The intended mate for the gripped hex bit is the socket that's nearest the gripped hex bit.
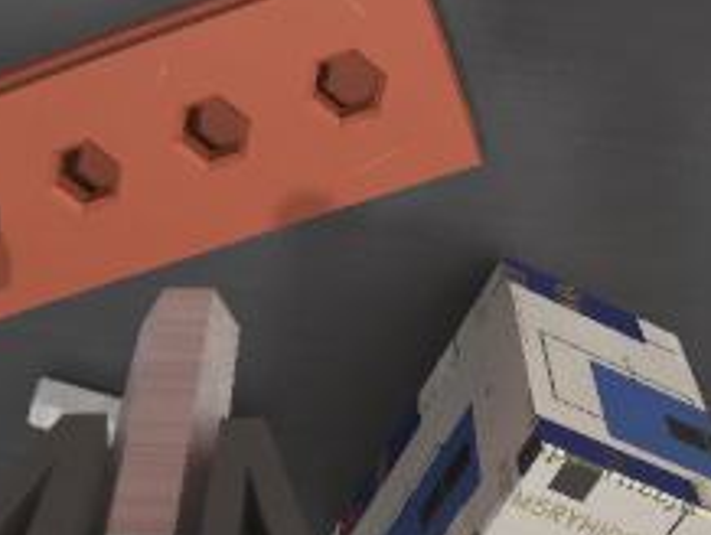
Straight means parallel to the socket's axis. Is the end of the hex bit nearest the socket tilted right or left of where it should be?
left

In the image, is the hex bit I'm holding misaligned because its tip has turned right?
No

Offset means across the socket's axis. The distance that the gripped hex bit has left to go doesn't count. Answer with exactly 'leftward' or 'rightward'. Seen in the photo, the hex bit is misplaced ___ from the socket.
rightward

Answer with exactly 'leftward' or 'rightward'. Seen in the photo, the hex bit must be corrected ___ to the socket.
leftward

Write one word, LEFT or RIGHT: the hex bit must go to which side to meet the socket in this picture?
LEFT

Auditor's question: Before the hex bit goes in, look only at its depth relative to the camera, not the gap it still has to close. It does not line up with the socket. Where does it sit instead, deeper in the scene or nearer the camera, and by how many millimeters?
Nearer the camera, 5.2 mm

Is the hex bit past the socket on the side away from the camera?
No

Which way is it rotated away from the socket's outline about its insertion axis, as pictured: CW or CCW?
CW

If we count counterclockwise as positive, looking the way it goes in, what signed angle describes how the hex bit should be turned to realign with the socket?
21°

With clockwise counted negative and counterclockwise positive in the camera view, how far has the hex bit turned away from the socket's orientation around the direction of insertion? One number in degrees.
-21°
